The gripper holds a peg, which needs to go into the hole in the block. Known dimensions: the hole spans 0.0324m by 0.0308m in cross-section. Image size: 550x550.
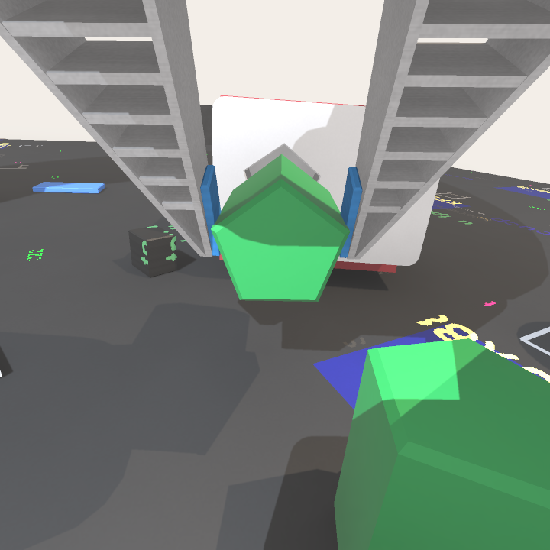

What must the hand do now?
Roll the peg 3° clockwise, as seen from its tail end. Then push it straight in.
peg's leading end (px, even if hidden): (280, 205)
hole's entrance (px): (281, 186)
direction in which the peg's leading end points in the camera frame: [0.03, -0.44, 0.90]
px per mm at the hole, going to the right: 2.3
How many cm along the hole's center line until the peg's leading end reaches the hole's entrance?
Can't tell exactly from nearly end-on: probably 2.6 to 4.2 cm. A look from the side would help.
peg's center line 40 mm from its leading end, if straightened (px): (279, 243)
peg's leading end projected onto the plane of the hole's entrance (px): (281, 186)
